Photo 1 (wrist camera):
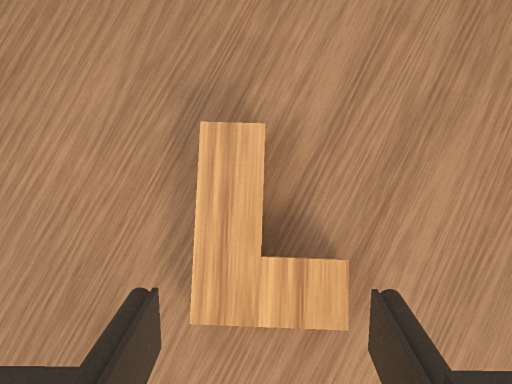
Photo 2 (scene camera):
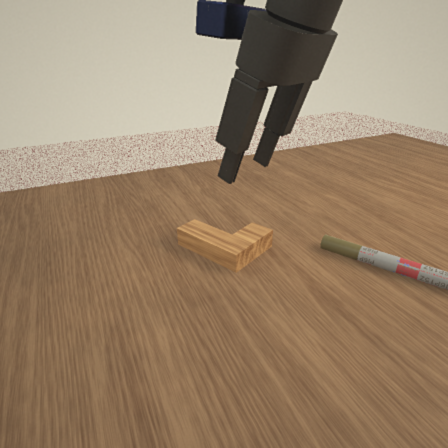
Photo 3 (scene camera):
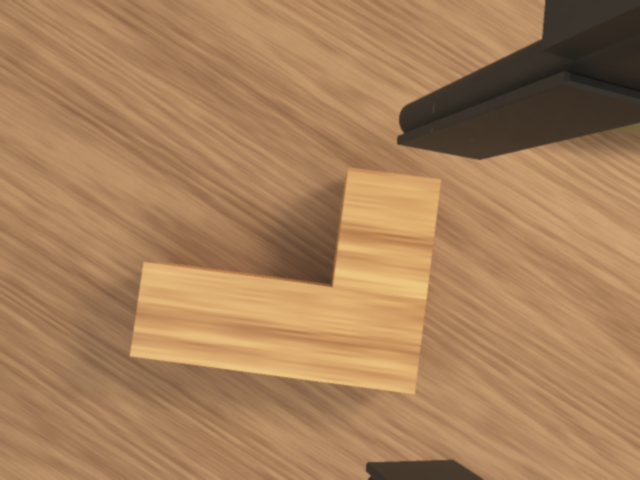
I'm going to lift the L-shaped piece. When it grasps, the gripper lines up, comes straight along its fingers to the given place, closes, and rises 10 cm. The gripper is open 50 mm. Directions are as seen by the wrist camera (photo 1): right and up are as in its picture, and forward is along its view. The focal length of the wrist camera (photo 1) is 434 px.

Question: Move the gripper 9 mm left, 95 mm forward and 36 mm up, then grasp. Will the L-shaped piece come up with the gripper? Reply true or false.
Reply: true

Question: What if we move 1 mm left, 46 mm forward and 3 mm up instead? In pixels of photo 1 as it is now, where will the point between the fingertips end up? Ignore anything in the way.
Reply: (259, 271)

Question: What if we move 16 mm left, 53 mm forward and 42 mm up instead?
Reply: (217, 160)

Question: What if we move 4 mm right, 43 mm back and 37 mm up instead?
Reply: (295, 144)
